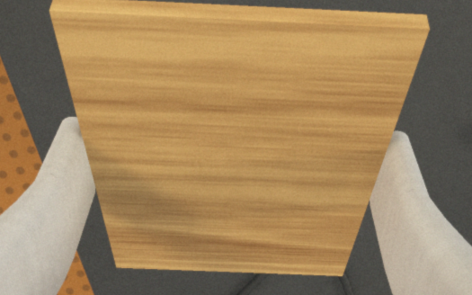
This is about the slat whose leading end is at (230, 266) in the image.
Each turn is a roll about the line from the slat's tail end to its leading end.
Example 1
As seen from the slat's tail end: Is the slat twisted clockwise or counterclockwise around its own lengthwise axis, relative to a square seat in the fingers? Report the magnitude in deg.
0°
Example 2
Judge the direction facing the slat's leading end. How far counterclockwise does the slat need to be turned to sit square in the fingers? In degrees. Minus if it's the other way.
0
